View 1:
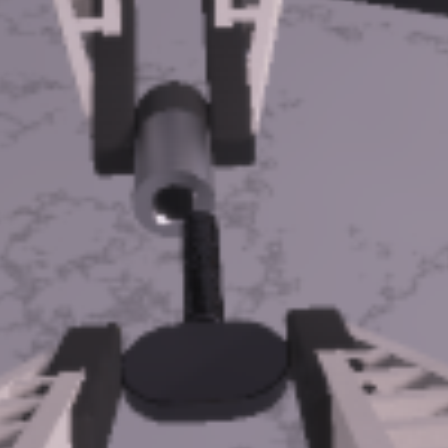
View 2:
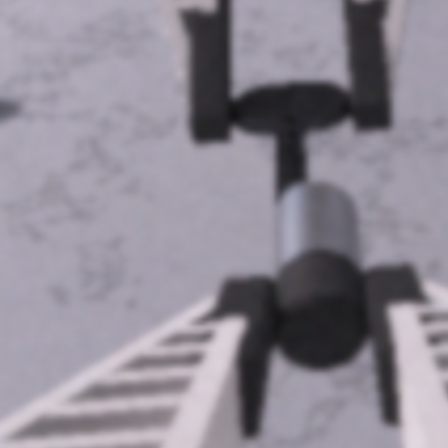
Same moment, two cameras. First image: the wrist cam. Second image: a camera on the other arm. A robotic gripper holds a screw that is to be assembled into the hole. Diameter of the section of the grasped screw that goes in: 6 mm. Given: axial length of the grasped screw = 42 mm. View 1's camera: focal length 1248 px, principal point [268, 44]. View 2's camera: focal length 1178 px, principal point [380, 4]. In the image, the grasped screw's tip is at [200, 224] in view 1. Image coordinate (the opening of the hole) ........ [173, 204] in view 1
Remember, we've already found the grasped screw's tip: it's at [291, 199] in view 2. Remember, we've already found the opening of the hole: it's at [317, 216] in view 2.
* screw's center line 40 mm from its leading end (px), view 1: [207, 400]
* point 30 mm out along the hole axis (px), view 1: [174, 323]
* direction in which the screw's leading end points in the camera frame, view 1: [-0.07, -0.46, 0.89]
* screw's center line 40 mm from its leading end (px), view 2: [291, 93]
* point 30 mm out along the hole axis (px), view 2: [313, 129]
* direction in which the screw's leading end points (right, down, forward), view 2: [0.07, 0.38, -0.92]
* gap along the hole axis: 0.60 cm
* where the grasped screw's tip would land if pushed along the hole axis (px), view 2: [291, 219]
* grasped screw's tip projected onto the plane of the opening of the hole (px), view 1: [199, 203]
